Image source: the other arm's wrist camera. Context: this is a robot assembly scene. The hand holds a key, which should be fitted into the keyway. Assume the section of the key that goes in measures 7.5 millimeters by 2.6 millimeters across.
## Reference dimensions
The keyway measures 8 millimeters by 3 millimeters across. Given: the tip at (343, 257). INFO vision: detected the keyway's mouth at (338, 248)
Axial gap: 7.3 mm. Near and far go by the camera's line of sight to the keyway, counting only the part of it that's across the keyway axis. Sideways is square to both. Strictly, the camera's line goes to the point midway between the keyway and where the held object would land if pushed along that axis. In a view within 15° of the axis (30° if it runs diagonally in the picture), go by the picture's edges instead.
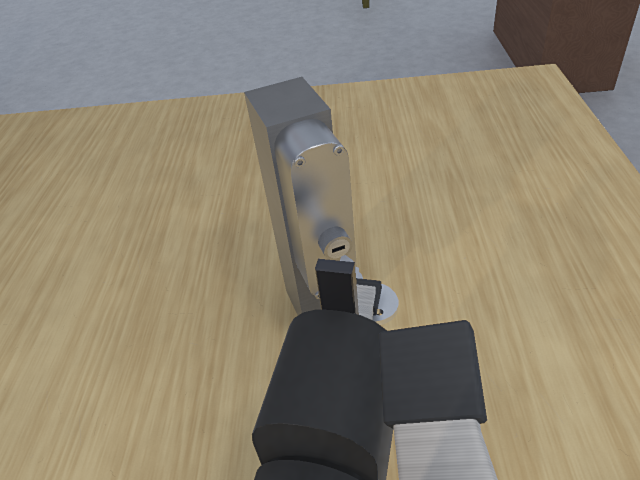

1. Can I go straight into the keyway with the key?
Yes. It's lined up and straight, so slide it straight in.
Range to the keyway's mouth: 29.1 cm
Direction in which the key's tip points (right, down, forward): [-0.36, -0.60, 0.71]
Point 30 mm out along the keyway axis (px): (361, 284)
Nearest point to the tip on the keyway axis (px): (343, 257)
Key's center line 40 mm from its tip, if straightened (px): (375, 308)
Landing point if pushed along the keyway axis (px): (338, 248)
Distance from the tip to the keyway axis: 0.0 mm
